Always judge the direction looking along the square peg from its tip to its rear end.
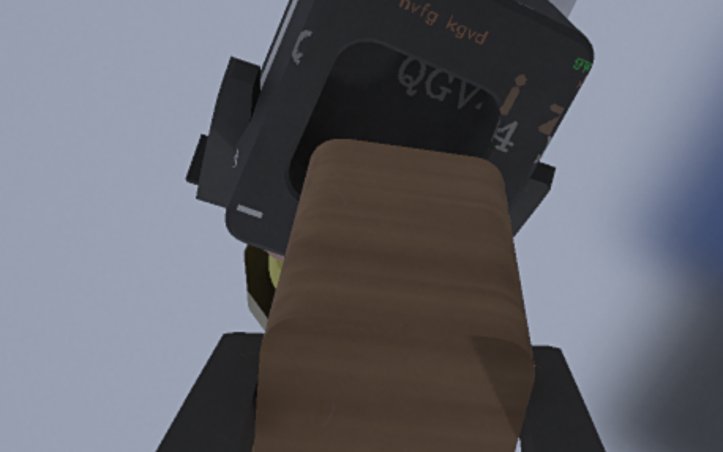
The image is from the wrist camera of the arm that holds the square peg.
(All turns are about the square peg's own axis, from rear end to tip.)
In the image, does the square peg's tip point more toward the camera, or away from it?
Away

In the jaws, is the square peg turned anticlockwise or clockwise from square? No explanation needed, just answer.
Anticlockwise
